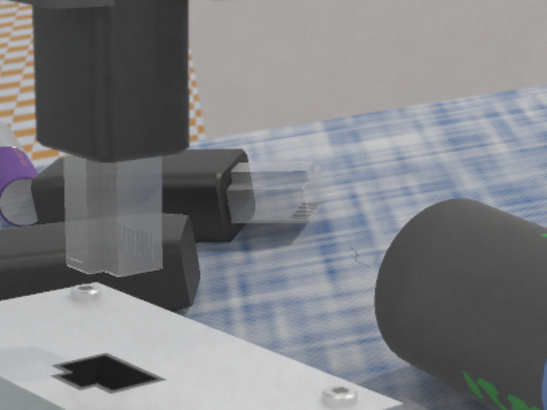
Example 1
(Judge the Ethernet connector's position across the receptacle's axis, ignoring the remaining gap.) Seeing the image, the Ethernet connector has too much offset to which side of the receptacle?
The right
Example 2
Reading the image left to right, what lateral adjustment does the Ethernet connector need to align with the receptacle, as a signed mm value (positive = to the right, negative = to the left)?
-1 mm
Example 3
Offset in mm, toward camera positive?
-5 mm
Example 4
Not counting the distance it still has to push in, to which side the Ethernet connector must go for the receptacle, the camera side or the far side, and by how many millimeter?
To the camera side, 5 mm.
